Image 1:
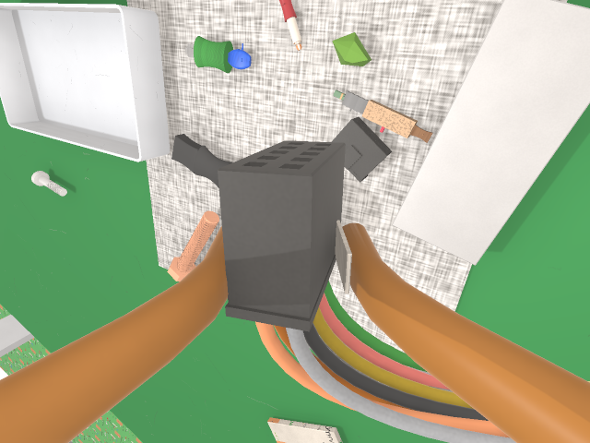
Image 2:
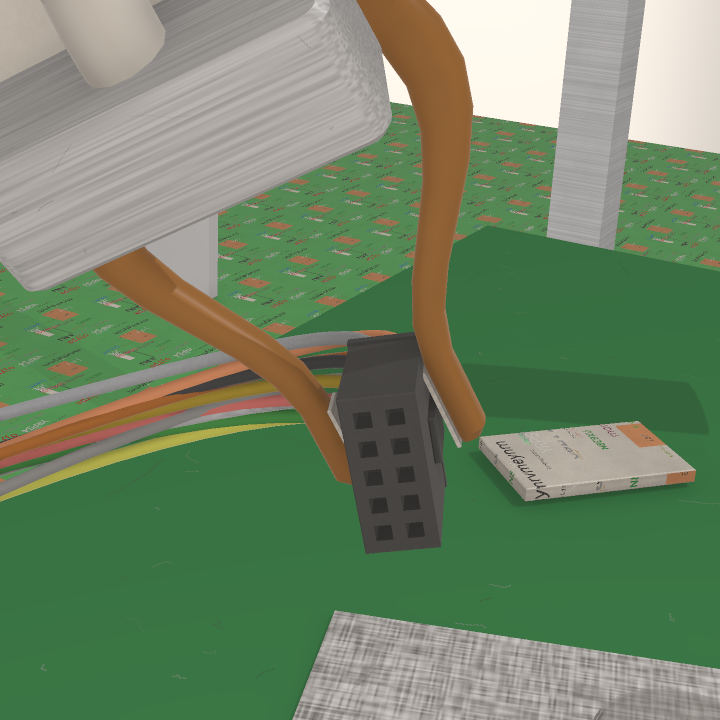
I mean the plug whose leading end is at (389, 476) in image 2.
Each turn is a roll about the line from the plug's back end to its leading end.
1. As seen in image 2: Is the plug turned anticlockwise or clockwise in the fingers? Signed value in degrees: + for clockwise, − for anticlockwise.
16

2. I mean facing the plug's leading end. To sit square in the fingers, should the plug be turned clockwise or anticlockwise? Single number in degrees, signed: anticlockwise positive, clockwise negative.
16

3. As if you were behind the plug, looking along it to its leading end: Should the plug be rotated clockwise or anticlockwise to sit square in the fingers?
clockwise
